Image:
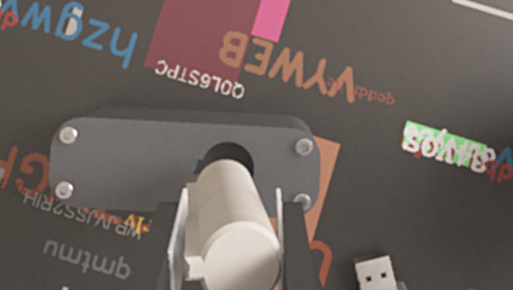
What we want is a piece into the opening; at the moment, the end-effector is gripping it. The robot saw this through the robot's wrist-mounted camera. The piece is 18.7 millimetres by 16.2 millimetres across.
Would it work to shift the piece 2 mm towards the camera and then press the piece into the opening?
Not yet. Tilt the piece's back end 8.5° left, pivoting on its tip. Roll it 2.9° clockwise, as seen from its back end. Then make that move, and slide it straight in.
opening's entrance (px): (227, 168)
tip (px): (223, 187)
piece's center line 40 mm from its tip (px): (238, 253)
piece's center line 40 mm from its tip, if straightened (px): (208, 253)
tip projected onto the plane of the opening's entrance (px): (227, 174)
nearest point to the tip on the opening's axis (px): (224, 181)
